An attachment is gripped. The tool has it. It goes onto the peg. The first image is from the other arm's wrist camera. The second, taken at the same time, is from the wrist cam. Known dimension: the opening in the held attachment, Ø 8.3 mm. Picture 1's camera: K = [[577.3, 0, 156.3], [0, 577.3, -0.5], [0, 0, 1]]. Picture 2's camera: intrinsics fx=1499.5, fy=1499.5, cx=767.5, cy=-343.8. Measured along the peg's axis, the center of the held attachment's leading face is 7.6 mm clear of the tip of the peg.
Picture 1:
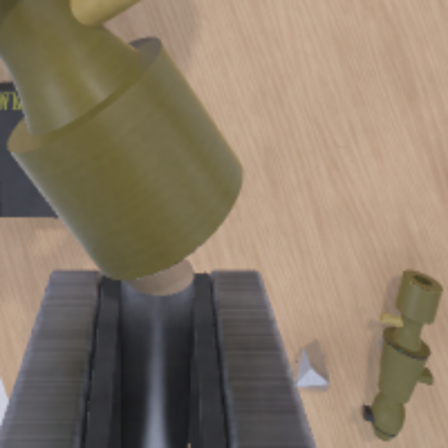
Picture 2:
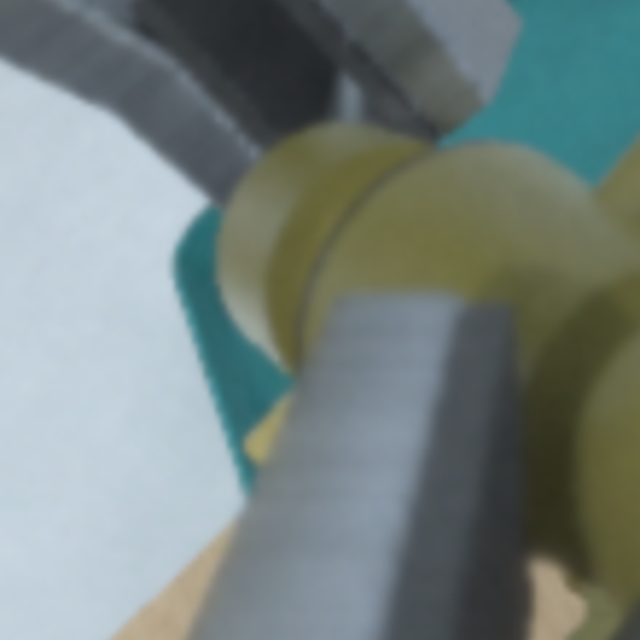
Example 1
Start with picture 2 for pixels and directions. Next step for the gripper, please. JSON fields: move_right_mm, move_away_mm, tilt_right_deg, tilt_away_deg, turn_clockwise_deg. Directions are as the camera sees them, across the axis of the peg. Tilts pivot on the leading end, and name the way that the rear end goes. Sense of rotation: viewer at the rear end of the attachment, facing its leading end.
{"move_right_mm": 1.2, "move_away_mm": -0.3, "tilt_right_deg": -17, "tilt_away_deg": 29, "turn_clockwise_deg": 0}
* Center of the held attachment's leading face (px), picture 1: (169, 210)
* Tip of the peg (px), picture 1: (158, 271)
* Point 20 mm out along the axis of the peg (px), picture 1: (162, 93)
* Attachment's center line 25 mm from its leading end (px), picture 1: (30, 12)
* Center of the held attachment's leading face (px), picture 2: (332, 238)
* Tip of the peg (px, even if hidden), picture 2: (359, 180)
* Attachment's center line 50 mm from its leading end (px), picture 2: (597, 391)
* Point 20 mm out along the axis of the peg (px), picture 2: (329, 346)
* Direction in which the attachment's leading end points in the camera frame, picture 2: [-0.52, 0.17, 0.84]
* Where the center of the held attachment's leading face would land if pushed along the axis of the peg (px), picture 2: (343, 181)
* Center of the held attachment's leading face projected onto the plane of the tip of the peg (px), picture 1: (167, 276)

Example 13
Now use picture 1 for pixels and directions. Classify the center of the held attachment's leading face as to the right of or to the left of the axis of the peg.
Right

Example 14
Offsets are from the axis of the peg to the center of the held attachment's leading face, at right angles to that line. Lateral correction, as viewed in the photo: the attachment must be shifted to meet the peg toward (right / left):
Left

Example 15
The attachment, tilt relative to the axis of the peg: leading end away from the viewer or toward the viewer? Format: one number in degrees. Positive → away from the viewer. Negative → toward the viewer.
4.4

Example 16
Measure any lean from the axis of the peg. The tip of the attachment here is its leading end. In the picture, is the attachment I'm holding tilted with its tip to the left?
No

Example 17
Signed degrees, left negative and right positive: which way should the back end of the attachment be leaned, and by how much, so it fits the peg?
+33.3°
